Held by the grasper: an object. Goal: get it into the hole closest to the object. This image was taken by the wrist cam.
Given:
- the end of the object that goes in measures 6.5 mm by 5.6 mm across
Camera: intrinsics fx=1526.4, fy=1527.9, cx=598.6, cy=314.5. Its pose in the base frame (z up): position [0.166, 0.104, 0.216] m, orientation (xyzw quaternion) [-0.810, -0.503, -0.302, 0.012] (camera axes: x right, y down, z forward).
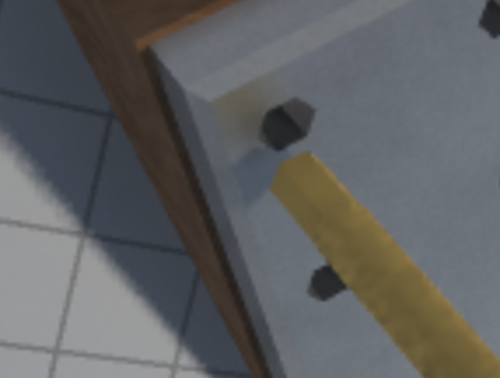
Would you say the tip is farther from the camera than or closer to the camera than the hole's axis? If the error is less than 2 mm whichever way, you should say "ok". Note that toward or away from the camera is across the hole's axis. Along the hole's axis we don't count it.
Farther
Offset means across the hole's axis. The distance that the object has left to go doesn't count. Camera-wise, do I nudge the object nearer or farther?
nearer
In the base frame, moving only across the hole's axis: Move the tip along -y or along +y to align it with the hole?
+y
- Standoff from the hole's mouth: 4 mm
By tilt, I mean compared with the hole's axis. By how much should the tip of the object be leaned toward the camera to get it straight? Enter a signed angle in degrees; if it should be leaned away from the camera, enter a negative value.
3°
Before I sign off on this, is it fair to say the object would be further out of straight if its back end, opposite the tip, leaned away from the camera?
No
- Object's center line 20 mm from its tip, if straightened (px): [395, 296]
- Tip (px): [295, 174]
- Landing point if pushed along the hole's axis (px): [277, 152]
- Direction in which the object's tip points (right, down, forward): [-0.59, -0.61, 0.53]
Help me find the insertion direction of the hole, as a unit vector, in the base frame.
[-0.48, 0.00, -0.88]
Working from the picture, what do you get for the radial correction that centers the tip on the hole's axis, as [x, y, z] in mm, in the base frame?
[-2.7, 1.8, 1.5]
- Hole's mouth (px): [286, 124]
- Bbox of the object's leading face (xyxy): [268, 149, 321, 198]
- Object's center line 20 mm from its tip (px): [393, 289]
